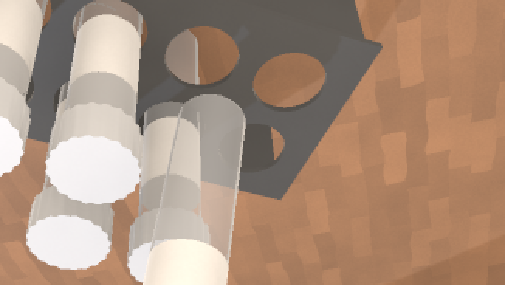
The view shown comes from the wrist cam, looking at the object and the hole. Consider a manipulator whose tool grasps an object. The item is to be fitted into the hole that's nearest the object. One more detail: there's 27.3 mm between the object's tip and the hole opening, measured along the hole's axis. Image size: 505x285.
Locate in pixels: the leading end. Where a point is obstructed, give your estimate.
(212, 119)
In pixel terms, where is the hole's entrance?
(201, 58)
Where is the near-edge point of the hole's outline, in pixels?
(200, 26)
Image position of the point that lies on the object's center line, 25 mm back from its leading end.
(201, 183)
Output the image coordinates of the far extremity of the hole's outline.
(202, 88)
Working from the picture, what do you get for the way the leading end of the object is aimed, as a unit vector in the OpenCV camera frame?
[0.18, -0.77, 0.61]
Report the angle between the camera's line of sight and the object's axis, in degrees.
41°
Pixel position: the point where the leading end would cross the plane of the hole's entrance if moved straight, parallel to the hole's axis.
(210, 59)
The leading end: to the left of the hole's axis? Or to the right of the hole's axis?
Right
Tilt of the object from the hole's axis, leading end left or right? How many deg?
Right, 7°
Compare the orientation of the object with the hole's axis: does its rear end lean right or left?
Left
